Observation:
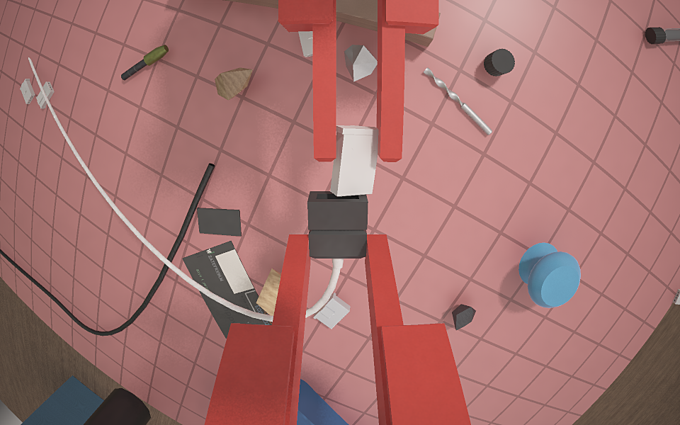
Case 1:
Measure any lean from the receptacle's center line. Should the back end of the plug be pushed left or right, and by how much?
Left, 6°
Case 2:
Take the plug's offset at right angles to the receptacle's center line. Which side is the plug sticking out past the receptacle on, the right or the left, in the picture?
right
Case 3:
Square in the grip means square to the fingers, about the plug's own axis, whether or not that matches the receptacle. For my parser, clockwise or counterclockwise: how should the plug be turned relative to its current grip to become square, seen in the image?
clockwise
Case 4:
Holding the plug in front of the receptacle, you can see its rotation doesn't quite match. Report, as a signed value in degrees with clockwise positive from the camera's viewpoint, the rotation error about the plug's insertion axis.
-27 degrees
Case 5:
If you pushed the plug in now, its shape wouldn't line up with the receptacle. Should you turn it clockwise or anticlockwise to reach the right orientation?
Turn it clockwise.
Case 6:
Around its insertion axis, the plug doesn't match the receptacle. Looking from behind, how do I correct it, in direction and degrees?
Clockwise by 27°
